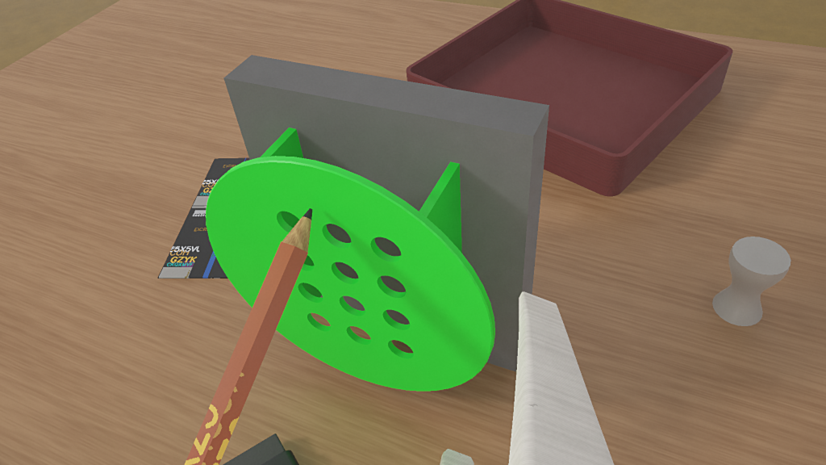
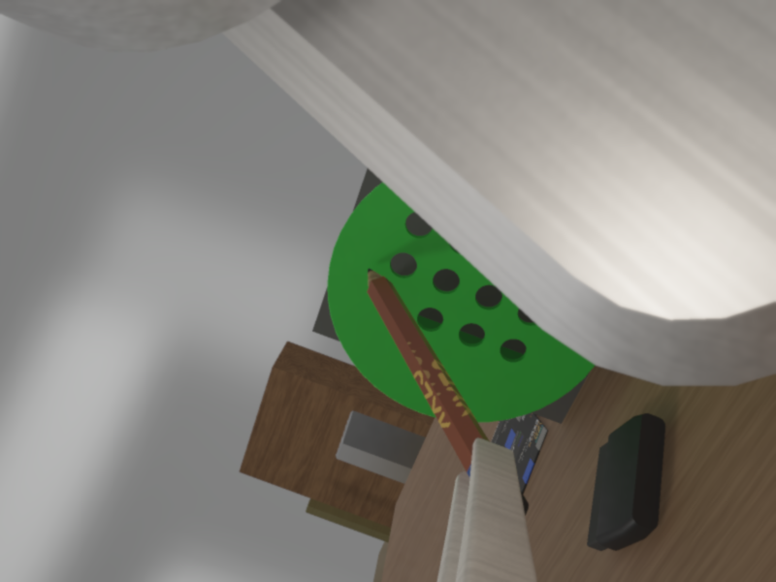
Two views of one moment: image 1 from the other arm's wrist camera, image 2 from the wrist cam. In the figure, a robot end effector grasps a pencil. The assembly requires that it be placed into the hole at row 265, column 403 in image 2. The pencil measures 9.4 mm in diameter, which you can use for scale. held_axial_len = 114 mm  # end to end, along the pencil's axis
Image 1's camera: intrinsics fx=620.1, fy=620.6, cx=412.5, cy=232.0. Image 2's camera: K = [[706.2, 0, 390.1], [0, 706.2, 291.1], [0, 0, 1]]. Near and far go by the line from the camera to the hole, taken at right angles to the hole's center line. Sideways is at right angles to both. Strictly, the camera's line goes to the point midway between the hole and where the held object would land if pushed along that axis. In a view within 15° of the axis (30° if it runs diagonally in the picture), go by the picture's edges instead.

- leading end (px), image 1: x=311, y=208
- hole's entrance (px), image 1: x=336, y=236
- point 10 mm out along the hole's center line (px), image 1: x=319, y=258
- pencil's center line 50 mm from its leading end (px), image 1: x=240, y=375
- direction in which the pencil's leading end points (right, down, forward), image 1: [0.35, -0.91, 0.22]
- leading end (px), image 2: x=369, y=269
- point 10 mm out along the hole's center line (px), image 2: x=400, y=275
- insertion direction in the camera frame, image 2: [0.13, -0.39, 0.91]
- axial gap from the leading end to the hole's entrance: 2.0 mm
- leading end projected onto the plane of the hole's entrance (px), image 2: x=369, y=267
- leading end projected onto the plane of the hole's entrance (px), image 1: x=314, y=204
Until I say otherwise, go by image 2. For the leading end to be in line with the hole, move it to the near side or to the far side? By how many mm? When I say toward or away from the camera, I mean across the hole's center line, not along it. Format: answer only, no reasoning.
near side, 5.4 mm
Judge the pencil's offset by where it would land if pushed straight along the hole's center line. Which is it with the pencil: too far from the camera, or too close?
Too far from the camera, 5.4 mm.
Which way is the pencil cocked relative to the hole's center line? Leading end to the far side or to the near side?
near side
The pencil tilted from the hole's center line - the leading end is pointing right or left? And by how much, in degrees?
left, 28 degrees
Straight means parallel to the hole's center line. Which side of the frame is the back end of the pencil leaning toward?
Right
